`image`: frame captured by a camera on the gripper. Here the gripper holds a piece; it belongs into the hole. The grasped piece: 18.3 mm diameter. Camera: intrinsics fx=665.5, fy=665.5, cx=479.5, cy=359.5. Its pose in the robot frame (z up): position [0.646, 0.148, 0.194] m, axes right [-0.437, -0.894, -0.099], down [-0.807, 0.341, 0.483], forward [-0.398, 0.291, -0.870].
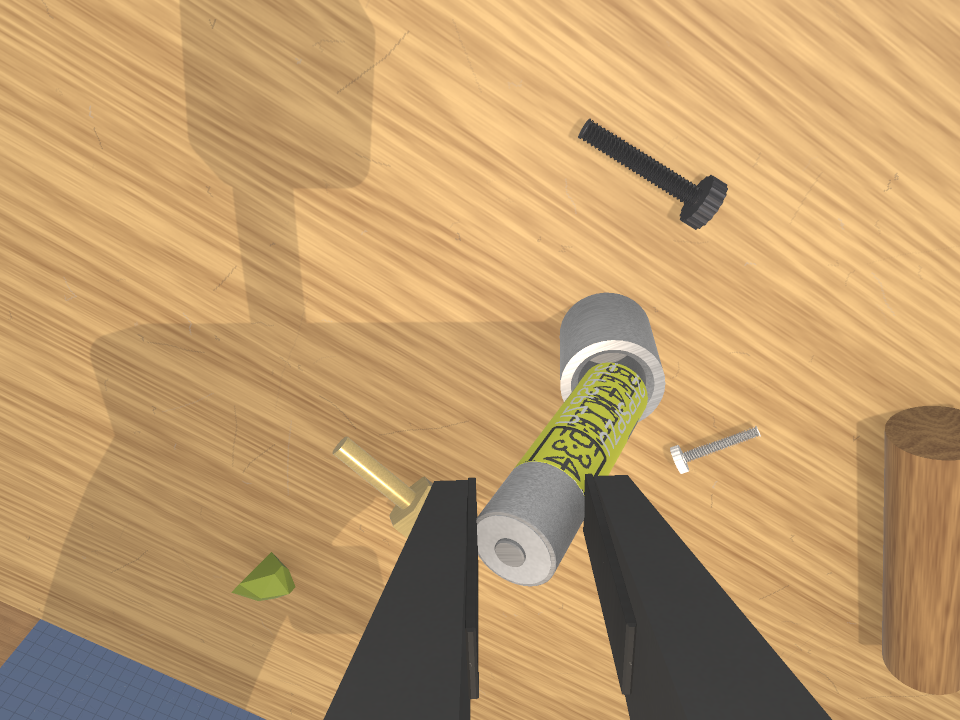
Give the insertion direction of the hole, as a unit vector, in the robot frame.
[0.00, 0.00, -1.00]
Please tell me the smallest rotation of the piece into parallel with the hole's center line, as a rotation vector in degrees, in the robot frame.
[20, -9, 0]
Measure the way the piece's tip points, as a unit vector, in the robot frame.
[-0.16, -0.34, -0.93]
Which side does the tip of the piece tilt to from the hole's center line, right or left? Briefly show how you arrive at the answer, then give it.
Tip at (614, 392)
50 mm back along its center line: (541, 504)
If it were straight, that would be at (633, 520)
The difference has a component of 88.7 px left
At about 4.84 px/mm, that's 88.7 / 4.84 = 18.3 mm
Its tail end leans asin(18.3 / 50) = 21° that way, so its tip points right
Answer: Right
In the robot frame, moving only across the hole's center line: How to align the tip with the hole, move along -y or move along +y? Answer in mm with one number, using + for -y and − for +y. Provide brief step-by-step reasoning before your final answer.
Move right ≈ -0.3 mm, along [-0.24, -0.97, 0.00]
Move farther from the camera ≈ 1.9 mm, along [-0.97, 0.24, 0.00]
y: -0.3 × -0.97 + 1.9 × 0.24 = 0.7 mm
Answer: -0.7
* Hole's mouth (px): (612, 386)
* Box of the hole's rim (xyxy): [578, 356, 646, 414]
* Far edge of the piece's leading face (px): (617, 421)
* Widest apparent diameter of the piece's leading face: 69 px
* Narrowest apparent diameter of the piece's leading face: 56 px
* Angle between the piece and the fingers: 29 degrees
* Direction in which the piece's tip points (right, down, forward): [0.46, -0.44, 0.77]
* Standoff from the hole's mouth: 6.5 mm
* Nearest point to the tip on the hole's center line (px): (614, 398)
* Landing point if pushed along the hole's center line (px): (612, 380)
